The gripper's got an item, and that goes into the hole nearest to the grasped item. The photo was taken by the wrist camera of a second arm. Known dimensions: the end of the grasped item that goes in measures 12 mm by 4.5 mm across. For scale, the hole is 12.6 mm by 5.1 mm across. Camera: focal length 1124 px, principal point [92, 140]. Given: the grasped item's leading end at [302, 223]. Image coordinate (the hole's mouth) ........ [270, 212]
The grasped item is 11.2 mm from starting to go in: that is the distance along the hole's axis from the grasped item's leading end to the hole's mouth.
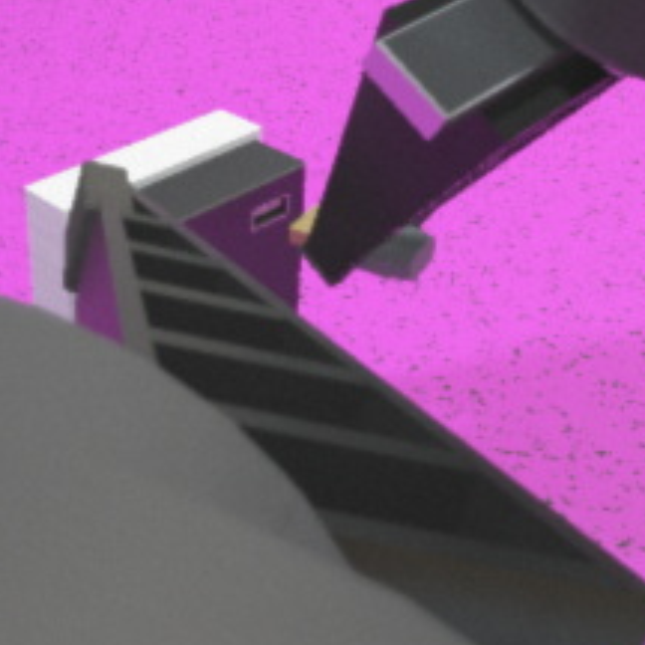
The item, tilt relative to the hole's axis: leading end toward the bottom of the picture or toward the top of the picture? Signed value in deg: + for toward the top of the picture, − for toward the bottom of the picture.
-9
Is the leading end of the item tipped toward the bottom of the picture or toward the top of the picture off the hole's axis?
Down
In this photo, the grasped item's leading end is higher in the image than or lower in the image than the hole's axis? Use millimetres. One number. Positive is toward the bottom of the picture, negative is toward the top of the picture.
-1.1
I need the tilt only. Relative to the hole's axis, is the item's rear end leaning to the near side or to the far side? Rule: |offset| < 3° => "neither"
Far side
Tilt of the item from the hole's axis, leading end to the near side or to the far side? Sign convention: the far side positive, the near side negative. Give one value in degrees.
-8
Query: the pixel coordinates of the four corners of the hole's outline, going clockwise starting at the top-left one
[252, 212], [288, 195], [287, 213], [251, 230]
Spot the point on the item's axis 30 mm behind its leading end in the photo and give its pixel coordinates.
[421, 258]
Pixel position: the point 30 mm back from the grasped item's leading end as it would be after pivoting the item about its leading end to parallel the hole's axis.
[406, 274]
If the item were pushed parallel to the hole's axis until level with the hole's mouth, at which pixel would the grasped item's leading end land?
[267, 206]
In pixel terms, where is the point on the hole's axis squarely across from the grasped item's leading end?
[304, 229]
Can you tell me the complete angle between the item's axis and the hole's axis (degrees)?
12°
